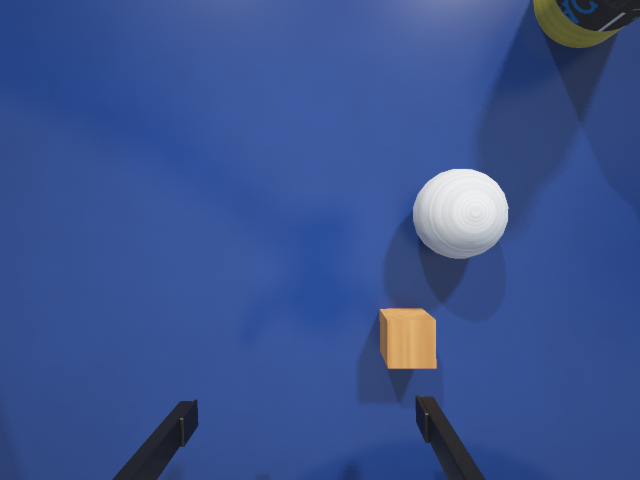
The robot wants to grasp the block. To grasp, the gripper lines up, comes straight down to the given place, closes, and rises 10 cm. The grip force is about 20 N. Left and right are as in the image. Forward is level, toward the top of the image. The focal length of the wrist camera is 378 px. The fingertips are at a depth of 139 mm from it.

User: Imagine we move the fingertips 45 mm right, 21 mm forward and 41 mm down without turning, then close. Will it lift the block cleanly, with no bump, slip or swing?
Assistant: Yes.

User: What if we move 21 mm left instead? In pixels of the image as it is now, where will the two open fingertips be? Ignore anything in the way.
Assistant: (141, 412) and (356, 409)

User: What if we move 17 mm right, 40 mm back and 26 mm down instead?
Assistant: (256, 473) and (439, 471)
